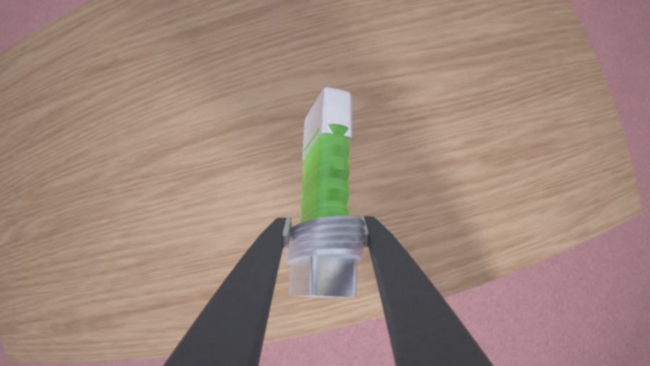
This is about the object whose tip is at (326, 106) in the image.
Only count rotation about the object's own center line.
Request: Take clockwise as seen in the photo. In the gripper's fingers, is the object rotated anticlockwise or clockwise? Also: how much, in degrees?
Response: Clockwise, 19°
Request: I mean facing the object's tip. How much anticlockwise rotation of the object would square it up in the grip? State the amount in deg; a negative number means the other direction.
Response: -19
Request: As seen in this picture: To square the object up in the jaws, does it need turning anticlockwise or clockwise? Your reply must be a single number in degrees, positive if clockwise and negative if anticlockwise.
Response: -19
